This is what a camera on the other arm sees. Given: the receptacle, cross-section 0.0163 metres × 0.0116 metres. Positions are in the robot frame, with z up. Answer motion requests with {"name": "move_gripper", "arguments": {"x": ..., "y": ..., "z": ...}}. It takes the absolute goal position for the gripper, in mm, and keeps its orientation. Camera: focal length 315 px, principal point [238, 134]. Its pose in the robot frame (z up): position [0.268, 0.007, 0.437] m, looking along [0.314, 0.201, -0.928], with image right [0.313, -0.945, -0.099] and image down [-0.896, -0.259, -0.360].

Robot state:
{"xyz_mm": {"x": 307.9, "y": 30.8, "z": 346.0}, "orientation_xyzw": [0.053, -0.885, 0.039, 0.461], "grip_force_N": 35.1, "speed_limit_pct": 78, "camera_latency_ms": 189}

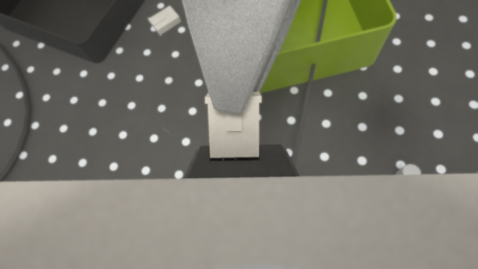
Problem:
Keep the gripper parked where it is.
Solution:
{"name": "move_gripper", "arguments": {"x": 307.9, "y": 30.8, "z": 346.0}}
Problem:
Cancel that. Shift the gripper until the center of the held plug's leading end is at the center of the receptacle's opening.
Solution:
{"name": "move_gripper", "arguments": {"x": 307.3, "y": 30.6, "z": 345.3}}
